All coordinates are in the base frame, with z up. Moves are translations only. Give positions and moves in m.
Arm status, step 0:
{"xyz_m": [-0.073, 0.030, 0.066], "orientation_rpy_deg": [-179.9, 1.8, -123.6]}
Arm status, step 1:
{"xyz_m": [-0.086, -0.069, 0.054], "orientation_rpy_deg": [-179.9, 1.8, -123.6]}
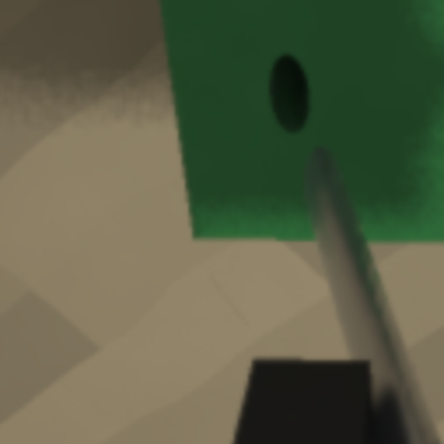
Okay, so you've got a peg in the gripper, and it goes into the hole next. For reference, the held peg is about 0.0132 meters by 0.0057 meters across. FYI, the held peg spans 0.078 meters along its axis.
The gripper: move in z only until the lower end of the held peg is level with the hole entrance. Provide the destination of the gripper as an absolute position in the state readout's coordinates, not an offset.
[-0.086, -0.069, 0.045]
